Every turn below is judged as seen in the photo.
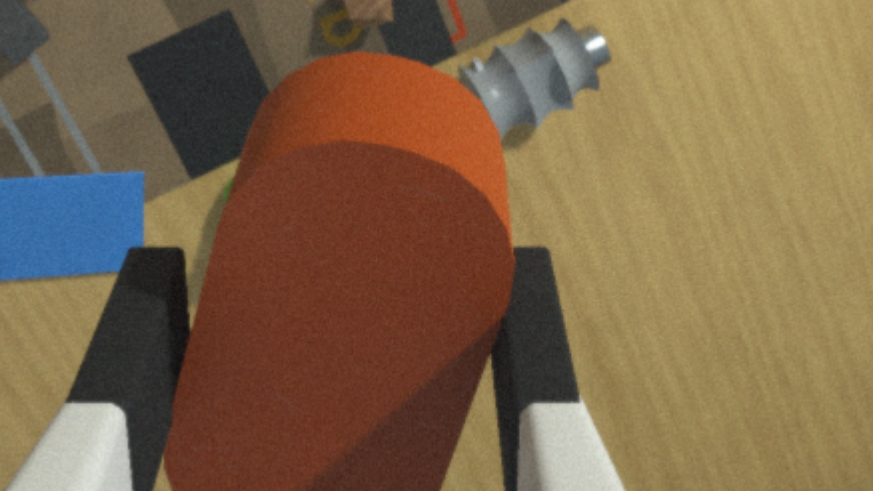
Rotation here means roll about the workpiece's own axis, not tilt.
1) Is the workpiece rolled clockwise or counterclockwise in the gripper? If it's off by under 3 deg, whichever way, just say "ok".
clockwise
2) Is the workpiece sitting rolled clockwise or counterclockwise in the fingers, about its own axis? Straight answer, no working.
clockwise
